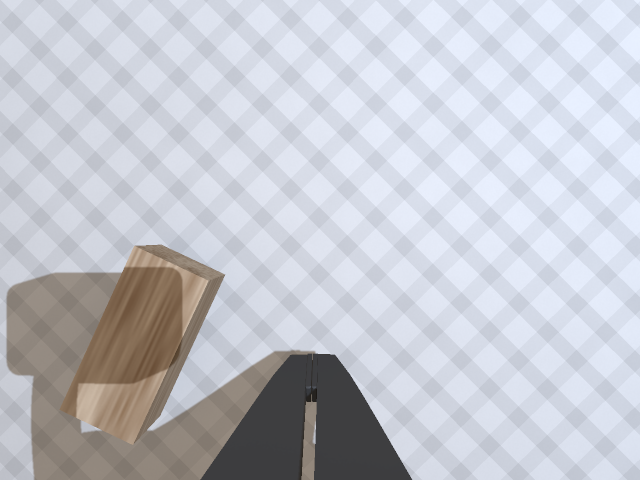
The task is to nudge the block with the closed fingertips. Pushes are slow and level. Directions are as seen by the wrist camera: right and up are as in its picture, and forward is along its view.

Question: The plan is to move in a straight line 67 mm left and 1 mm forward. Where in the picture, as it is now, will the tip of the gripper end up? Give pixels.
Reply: (146, 358)

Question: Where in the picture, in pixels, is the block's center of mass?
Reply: (148, 337)

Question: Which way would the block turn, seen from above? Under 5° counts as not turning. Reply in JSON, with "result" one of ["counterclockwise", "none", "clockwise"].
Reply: {"result": "clockwise"}
